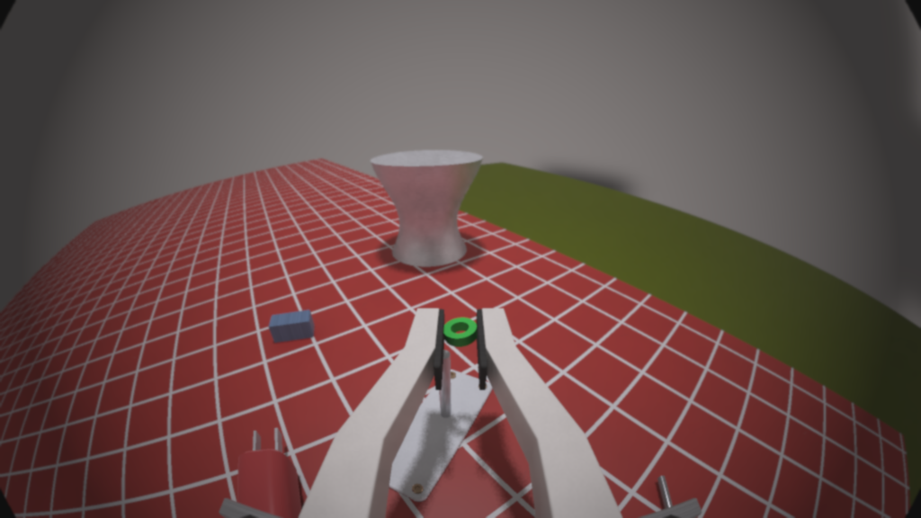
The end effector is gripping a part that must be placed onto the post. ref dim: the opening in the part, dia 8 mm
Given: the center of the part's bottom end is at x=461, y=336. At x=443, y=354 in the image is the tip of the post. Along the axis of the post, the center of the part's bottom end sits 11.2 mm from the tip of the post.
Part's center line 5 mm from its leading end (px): x=459, y=327
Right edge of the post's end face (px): x=450, y=354
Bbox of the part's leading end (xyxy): [444, 326, 477, 347]
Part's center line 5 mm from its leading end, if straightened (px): x=461, y=327
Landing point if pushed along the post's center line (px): x=461, y=355
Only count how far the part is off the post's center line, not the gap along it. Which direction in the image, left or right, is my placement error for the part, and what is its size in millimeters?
Right, 8.0 mm
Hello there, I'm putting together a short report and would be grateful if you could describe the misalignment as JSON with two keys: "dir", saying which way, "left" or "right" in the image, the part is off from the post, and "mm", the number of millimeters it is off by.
{"dir": "right", "mm": 8.0}
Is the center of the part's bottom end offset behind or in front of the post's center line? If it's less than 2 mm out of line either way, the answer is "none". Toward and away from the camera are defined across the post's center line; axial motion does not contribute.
none
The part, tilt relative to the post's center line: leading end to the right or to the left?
Right
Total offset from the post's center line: 8.0 mm
